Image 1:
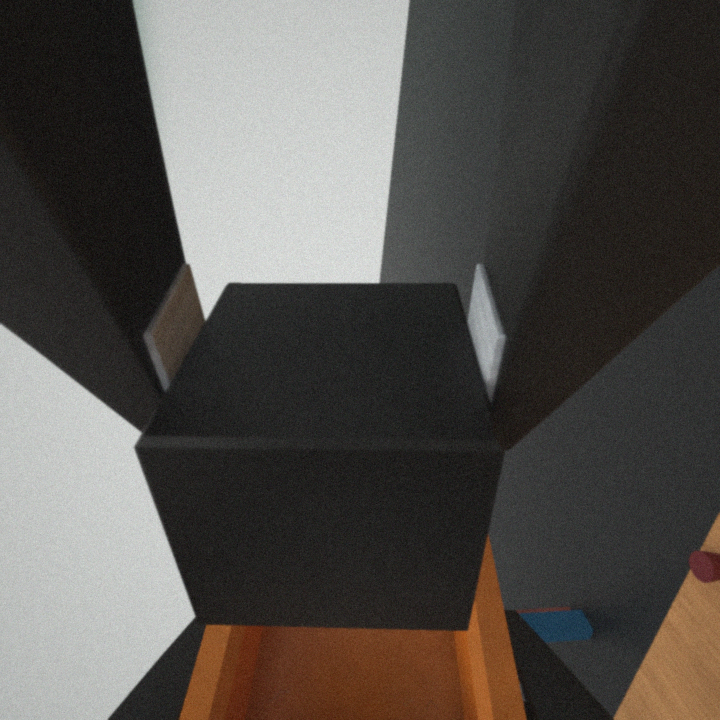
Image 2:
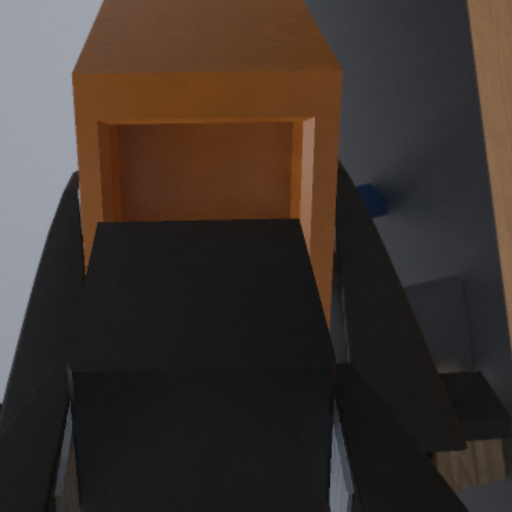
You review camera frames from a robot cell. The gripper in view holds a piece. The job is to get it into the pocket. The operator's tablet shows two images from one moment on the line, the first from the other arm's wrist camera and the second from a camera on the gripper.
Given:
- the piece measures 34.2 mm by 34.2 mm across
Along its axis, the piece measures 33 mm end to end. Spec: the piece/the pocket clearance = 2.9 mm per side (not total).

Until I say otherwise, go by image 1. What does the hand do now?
It's lined up and straight, so slide it straight in.

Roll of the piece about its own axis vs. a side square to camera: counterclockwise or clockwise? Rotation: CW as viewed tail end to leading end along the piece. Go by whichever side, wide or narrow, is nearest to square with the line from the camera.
clockwise

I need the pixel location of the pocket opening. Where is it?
(355, 600)

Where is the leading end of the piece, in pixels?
(340, 520)

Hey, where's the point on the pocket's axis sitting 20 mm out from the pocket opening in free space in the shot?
(353, 532)

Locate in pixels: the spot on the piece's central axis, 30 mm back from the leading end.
(332, 360)

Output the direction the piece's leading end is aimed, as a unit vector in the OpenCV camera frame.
[0.01, 0.83, 0.56]

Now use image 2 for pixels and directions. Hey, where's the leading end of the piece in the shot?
(200, 301)

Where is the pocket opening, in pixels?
(207, 213)

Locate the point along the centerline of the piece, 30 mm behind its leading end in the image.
(203, 452)

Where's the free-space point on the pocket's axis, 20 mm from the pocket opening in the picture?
(209, 275)

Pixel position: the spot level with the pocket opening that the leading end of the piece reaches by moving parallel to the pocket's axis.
(198, 220)

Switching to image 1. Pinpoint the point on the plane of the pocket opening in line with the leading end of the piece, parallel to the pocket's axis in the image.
(345, 608)
